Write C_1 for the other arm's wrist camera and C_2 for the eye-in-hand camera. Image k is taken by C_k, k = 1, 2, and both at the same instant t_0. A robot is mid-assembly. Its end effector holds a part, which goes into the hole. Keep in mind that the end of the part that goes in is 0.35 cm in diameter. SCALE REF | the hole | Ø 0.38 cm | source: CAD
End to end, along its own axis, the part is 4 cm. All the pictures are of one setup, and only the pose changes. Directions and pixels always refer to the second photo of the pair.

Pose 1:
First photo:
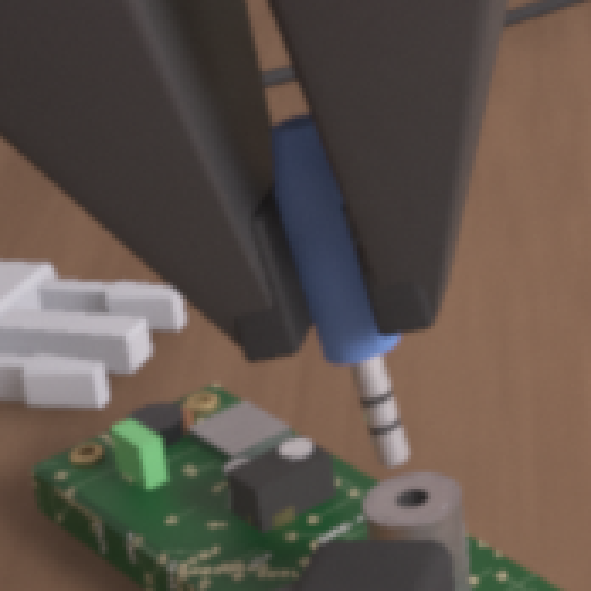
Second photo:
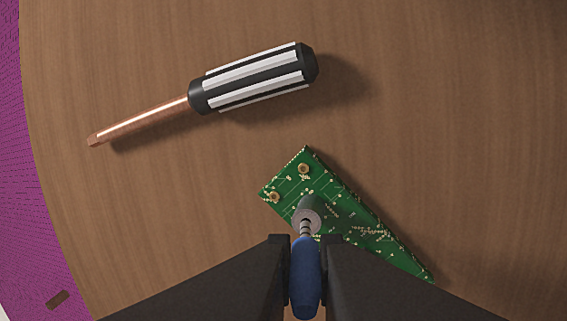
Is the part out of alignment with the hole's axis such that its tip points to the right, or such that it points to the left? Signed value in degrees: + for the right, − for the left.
-10.3

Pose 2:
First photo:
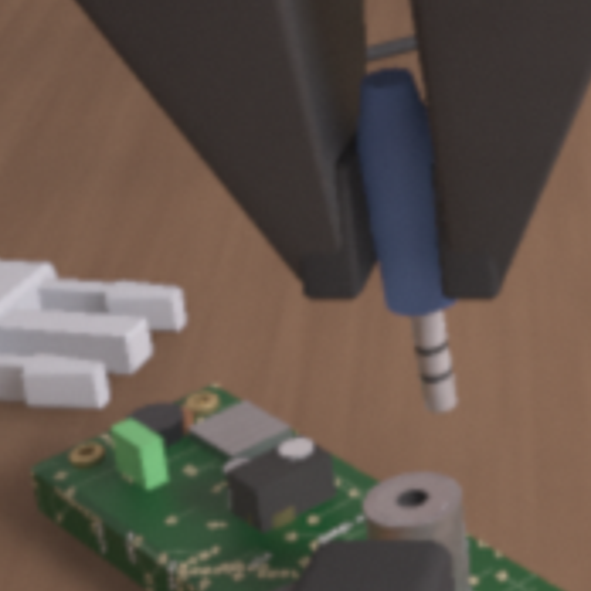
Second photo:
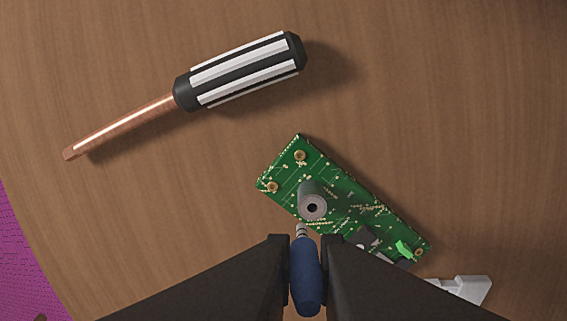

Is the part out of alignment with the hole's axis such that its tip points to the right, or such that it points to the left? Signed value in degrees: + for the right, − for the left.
-2.4

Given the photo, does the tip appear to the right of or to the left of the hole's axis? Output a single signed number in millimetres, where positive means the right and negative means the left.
-4

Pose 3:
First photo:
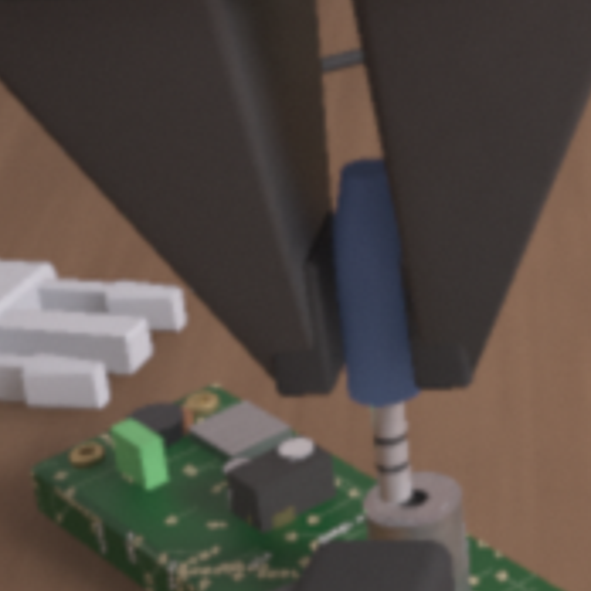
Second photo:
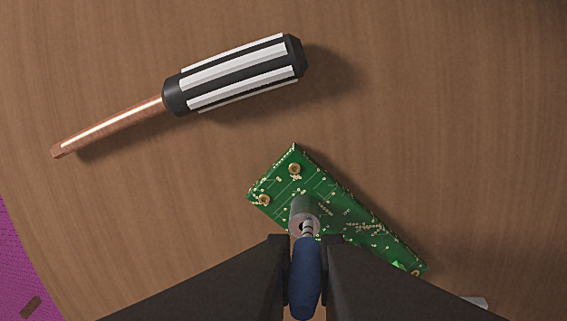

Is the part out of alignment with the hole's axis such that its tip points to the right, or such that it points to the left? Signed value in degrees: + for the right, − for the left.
1.4

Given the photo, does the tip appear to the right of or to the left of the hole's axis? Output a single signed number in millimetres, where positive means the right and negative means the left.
1
